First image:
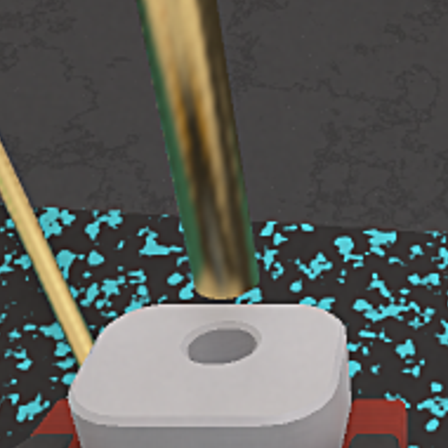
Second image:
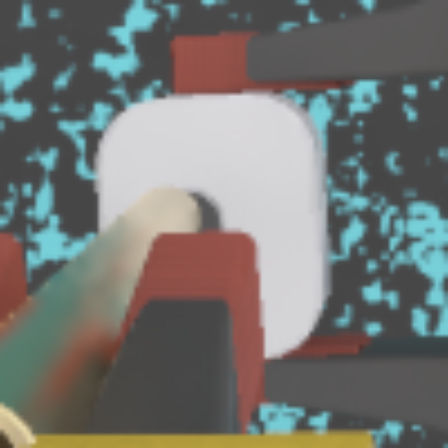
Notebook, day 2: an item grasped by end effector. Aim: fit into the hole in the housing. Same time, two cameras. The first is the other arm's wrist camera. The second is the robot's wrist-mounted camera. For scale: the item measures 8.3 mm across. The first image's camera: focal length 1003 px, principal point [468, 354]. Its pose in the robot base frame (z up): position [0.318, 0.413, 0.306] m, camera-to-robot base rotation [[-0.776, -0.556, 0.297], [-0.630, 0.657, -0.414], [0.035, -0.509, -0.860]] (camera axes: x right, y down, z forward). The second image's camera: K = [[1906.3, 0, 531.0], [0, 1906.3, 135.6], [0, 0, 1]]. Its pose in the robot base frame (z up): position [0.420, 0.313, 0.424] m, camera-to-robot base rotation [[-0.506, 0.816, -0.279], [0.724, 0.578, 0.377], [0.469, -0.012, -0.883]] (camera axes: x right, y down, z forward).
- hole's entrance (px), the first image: [221, 342]
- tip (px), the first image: [226, 280]
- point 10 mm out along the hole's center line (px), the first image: [210, 276]
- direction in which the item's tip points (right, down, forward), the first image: [0.00, 0.79, 0.62]
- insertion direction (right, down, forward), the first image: [0.00, 0.83, 0.56]
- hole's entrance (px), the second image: [184, 227]
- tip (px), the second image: [166, 220]
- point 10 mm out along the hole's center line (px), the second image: [173, 235]
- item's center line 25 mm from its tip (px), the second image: [149, 241]
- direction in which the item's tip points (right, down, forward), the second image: [-0.12, -0.05, 0.99]
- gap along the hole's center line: 8.9 mm
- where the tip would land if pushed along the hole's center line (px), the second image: [176, 213]
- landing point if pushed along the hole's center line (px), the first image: [235, 338]

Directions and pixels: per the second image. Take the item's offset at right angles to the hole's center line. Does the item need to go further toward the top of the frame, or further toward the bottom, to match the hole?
Further toward the bottom

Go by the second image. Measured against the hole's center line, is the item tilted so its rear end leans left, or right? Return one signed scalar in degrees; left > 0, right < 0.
-3.8

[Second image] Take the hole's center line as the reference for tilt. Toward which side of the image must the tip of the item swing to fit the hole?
Right

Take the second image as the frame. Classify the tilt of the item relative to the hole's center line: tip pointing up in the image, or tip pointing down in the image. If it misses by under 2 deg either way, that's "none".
none
